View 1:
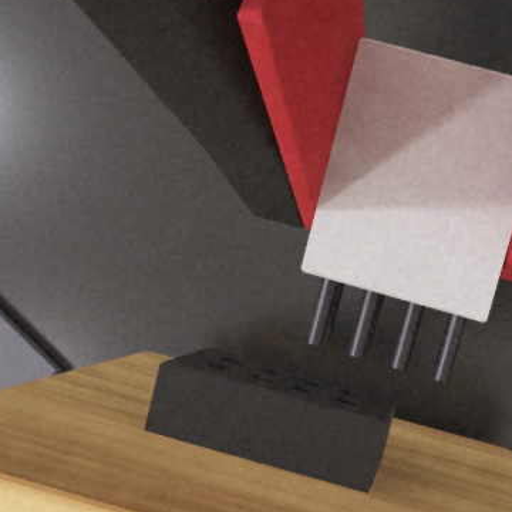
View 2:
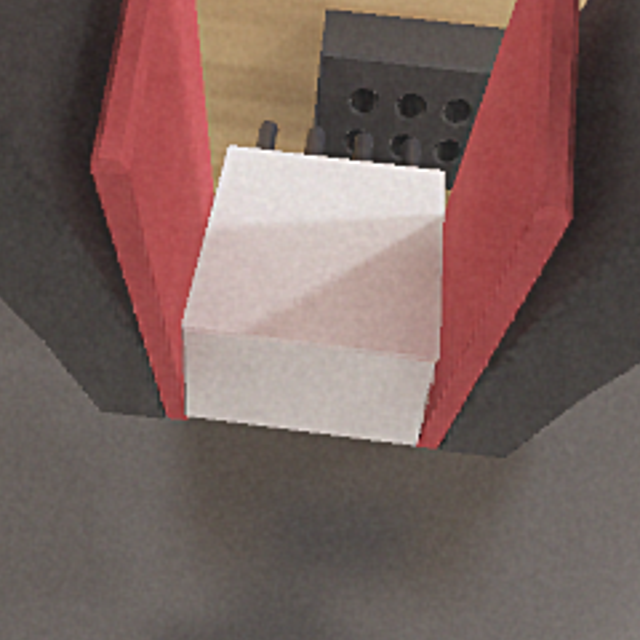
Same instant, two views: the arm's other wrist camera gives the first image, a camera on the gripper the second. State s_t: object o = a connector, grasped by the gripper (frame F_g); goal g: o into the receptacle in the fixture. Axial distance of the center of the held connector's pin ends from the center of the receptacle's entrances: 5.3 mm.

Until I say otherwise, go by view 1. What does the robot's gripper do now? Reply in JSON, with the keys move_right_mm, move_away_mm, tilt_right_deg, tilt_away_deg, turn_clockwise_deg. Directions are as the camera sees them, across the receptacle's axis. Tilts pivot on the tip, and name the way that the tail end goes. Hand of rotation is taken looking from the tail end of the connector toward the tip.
{"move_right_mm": -9.8, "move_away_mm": 0.4, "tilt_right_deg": -1, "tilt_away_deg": 4, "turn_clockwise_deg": 0}

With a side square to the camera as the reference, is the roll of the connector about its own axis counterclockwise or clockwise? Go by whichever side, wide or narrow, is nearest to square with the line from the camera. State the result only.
clockwise

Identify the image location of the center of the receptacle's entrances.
x=288, y=380

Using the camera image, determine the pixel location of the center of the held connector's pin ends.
x=379, y=357

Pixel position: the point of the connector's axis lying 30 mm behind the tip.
x=447, y=108

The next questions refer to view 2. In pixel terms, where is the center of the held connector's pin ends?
x=337, y=158

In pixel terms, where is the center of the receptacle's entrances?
x=429, y=130

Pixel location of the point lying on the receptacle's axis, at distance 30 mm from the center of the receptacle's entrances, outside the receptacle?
x=424, y=331

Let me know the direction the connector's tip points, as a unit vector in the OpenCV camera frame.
[0.13, -0.79, 0.60]

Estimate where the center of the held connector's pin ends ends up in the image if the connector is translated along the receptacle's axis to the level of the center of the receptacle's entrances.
x=340, y=128

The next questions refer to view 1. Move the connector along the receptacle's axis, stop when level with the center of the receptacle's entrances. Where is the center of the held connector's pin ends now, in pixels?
x=368, y=400

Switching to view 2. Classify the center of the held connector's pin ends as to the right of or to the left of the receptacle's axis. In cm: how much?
left, 0.98 cm

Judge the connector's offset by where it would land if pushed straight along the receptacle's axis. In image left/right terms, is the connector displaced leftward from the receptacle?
Yes
